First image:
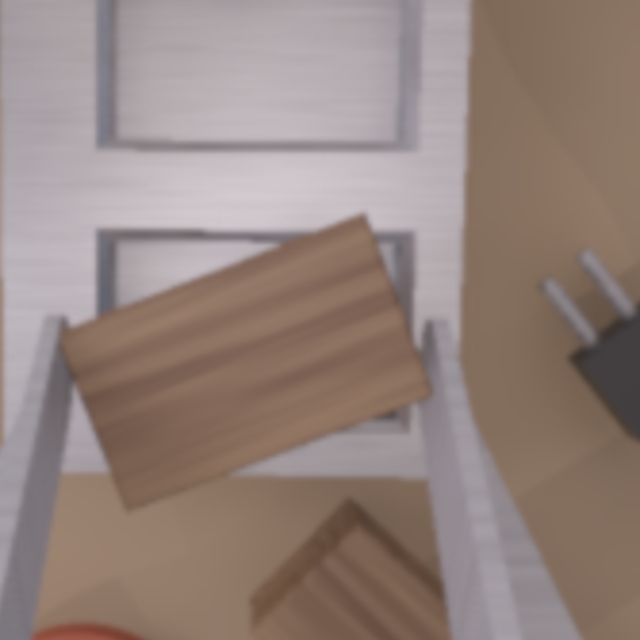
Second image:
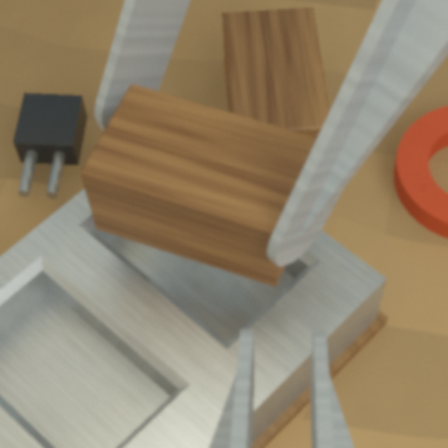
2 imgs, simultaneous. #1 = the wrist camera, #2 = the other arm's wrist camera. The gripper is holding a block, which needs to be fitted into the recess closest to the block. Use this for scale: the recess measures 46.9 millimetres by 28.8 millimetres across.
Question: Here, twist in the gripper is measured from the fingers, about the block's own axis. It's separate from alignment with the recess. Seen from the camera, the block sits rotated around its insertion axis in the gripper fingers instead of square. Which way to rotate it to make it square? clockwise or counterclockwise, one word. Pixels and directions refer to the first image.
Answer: clockwise
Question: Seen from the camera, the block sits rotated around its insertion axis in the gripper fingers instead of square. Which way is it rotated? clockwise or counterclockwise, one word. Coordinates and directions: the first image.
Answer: counterclockwise
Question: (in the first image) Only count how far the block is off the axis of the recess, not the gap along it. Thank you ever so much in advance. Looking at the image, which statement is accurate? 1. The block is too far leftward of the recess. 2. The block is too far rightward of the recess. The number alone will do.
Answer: 1
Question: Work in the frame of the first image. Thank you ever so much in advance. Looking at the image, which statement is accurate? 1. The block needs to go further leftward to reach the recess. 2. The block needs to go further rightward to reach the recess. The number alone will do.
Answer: 2
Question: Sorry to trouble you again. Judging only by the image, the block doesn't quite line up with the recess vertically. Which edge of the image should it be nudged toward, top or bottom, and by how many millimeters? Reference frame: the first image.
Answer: Top, 2.2 mm
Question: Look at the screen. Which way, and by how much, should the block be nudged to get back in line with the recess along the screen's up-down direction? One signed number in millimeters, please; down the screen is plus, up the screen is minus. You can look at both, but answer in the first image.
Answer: -2.2 mm
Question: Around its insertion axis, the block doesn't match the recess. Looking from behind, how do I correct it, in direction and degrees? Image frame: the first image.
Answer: Clockwise by 22°
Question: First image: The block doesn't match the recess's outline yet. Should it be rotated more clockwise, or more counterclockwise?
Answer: It should be rotated more clockwise.
